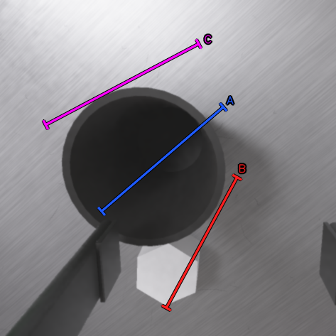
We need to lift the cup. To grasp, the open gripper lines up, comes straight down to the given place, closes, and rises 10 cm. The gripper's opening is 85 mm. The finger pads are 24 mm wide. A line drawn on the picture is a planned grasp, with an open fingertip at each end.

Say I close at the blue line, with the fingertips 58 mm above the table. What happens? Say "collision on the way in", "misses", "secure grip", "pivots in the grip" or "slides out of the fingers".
secure grip
